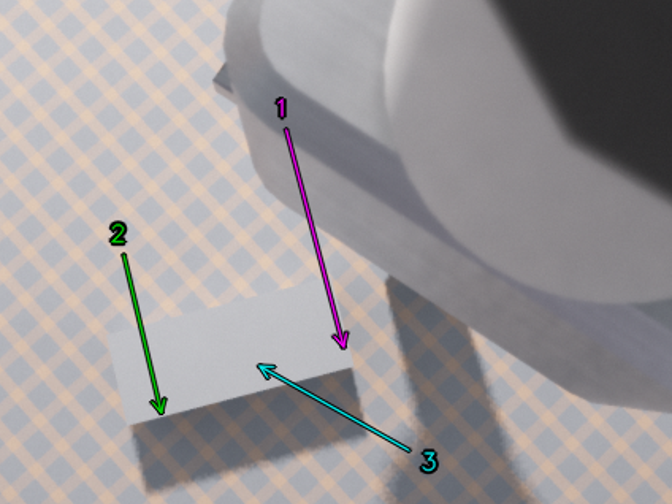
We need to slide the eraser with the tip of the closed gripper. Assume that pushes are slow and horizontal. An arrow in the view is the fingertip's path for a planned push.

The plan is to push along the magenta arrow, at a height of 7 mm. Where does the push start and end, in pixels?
From (286, 129) to (343, 346)

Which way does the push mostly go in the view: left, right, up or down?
down

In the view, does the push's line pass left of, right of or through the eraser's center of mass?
Right of it

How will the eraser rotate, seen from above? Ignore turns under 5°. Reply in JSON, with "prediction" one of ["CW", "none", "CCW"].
{"prediction": "CW"}
